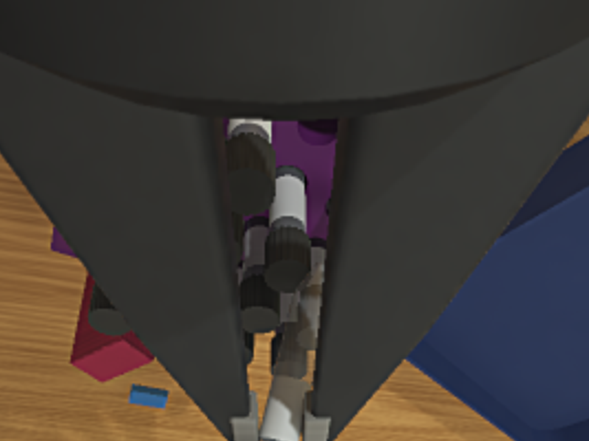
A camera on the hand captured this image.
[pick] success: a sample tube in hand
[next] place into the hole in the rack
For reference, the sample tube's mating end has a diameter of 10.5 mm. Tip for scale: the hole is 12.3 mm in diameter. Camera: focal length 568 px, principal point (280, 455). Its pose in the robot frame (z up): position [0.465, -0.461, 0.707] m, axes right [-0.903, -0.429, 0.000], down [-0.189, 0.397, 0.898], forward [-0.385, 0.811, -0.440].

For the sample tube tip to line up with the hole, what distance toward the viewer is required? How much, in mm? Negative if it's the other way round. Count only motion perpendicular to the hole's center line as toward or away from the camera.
+15.1
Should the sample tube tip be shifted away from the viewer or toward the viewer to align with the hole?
Toward
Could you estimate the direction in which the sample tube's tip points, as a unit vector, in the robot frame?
[-0.07, -0.40, -0.92]
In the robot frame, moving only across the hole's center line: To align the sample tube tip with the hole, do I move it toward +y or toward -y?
-y
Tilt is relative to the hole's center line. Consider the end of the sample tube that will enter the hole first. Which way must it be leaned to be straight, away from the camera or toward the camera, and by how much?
Away from the camera, 18°
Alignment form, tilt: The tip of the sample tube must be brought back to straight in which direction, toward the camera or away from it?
The tip must be brought back 18° away from the camera.
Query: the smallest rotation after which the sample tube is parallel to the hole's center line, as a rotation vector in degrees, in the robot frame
[23, -4, 0]
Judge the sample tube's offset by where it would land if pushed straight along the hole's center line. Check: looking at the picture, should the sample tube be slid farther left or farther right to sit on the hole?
Farther right
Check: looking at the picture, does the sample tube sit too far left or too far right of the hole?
Too far left
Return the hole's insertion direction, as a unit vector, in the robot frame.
[0.00, 0.00, -1.00]
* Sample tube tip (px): (320, 265)
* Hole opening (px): (319, 125)
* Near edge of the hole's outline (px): (318, 103)
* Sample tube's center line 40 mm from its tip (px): (285, 407)
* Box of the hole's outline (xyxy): [297, 103, 341, 146]
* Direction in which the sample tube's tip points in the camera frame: [0.23, -0.97, 0.11]
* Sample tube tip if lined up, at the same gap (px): (324, 220)
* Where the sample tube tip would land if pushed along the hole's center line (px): (316, 174)
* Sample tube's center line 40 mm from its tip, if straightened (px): (325, 391)
